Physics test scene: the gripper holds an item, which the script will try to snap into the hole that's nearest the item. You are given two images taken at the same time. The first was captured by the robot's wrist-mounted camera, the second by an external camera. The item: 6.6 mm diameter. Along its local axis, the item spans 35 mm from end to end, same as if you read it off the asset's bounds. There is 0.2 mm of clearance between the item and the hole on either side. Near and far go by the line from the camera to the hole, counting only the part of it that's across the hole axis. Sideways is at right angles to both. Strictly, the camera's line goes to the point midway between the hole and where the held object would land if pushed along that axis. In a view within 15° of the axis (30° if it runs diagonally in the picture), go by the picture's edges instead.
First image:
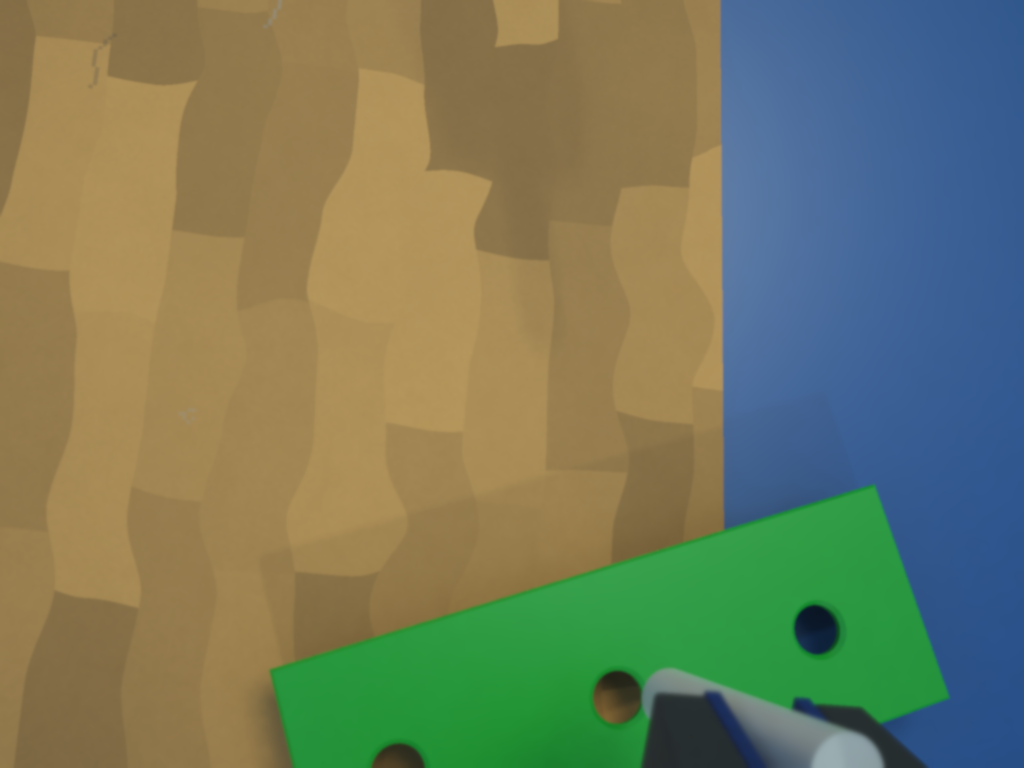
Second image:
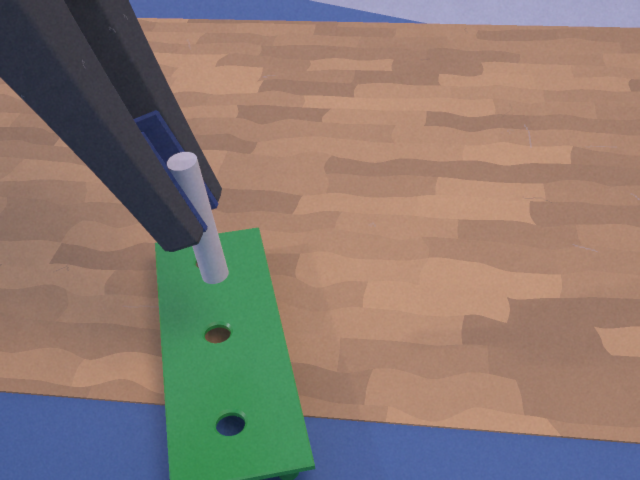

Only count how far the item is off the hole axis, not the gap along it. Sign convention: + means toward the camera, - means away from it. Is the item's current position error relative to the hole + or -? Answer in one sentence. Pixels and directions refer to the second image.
The error is +.
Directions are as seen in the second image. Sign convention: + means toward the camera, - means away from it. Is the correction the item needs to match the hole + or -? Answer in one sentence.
The correction is -.
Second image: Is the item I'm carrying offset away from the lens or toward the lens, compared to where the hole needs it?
It's offset toward the lens.
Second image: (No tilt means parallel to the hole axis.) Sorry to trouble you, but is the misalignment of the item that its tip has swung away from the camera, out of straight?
Yes
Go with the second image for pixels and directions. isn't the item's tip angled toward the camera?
no
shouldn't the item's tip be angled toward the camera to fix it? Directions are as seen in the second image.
yes
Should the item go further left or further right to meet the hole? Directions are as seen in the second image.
left
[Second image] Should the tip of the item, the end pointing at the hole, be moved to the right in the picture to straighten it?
No
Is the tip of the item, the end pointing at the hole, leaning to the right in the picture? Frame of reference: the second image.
Yes
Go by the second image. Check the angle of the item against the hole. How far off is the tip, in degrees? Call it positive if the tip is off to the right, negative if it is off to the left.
+5.6°
